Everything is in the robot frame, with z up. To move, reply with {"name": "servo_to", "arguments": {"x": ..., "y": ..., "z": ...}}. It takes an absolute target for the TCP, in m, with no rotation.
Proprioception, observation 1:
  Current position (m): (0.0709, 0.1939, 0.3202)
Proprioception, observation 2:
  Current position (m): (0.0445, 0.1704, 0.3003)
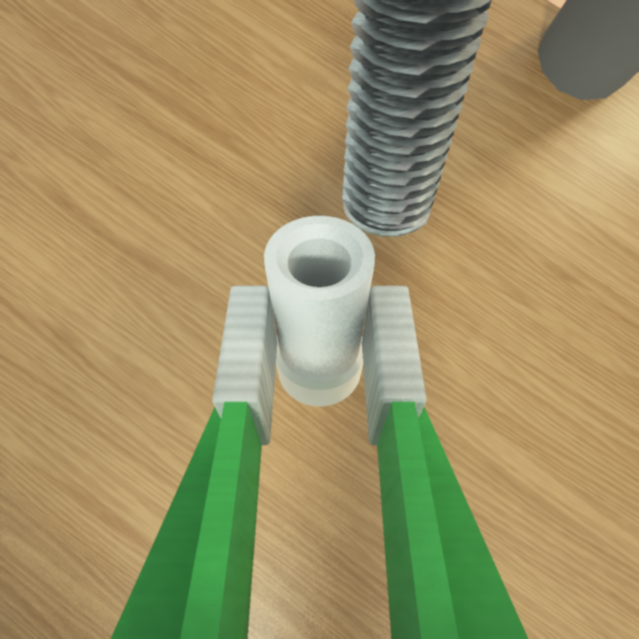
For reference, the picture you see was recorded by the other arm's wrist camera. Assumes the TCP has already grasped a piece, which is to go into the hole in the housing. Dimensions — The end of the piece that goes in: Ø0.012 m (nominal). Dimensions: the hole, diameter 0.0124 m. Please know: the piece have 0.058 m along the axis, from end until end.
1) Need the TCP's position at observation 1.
(0.0709, 0.1939, 0.3202)
